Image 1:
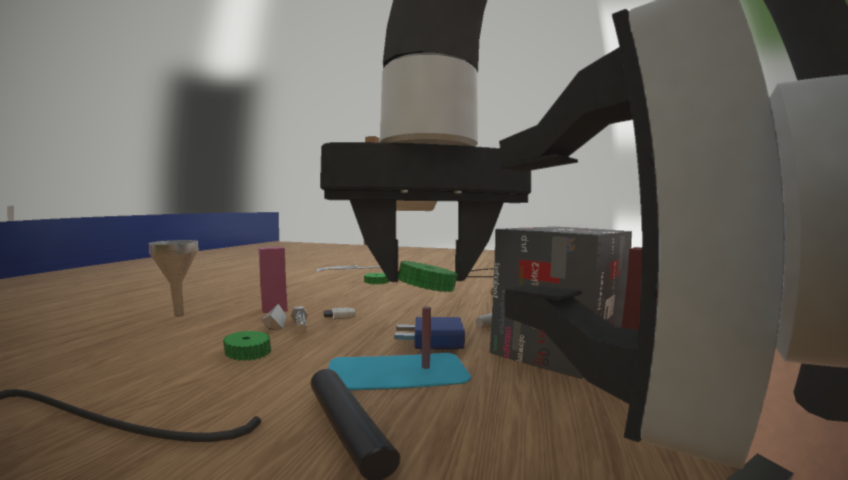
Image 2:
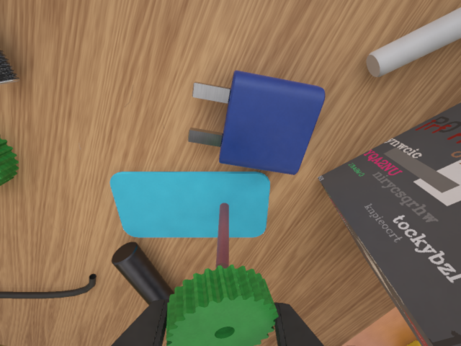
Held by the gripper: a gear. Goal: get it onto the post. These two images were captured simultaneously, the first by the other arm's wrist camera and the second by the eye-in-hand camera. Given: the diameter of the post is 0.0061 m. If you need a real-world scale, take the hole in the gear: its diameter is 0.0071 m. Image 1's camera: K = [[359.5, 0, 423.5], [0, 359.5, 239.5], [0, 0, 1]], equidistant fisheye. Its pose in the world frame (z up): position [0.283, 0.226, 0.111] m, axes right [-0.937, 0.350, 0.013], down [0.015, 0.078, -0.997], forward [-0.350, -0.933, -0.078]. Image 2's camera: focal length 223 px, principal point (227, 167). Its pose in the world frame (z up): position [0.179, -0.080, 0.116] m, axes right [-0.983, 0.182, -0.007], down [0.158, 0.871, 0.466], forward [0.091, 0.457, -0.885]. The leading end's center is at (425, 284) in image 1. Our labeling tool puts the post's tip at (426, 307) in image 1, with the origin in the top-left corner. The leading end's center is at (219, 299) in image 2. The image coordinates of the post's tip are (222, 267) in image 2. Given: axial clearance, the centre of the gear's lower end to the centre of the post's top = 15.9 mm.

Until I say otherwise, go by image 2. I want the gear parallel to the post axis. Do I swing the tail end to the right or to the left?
Left
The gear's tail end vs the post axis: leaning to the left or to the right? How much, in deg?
Right, 12 deg
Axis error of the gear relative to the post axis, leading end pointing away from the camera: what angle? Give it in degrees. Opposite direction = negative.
1
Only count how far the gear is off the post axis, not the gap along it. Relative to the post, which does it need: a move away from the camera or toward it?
away
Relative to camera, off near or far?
Near
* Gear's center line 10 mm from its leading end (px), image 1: (428, 269)
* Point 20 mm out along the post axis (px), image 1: (427, 278)
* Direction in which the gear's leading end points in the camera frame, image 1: [-0.21, 0.98, 0.04]
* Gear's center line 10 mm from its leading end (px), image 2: (223, 327)
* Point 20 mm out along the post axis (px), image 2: (220, 313)
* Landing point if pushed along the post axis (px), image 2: (220, 265)
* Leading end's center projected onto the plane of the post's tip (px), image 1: (425, 307)
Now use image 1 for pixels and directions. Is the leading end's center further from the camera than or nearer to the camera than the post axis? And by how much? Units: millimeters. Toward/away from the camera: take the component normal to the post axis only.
Further, 1.3 mm
